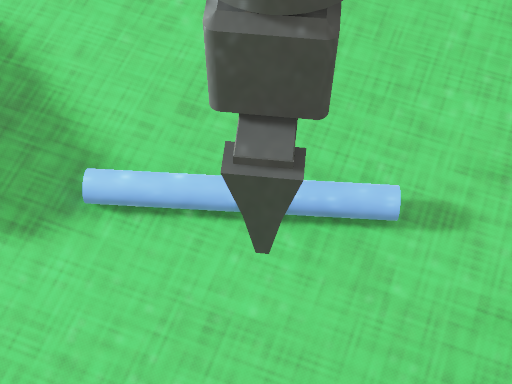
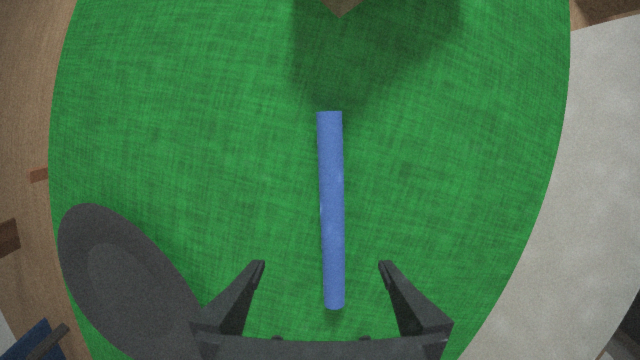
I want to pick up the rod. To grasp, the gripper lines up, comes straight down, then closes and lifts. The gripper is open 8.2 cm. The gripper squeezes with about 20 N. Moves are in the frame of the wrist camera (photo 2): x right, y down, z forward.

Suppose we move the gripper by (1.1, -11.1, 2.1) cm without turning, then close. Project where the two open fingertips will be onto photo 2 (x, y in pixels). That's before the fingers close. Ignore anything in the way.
(283, 115) and (386, 116)

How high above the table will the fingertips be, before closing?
1.1 cm

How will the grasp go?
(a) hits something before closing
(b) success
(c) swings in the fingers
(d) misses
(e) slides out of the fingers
b

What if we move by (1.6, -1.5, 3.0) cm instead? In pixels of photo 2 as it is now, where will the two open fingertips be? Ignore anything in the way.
(290, 234) and (389, 234)

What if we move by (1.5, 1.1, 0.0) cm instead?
(286, 277) and (396, 276)

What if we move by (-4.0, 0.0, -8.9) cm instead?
(146, 310) and (324, 334)

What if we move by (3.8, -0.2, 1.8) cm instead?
(318, 254) and (418, 251)

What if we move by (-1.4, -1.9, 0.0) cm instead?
(245, 237) and (360, 239)

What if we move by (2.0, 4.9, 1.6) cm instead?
(295, 312) and (393, 310)
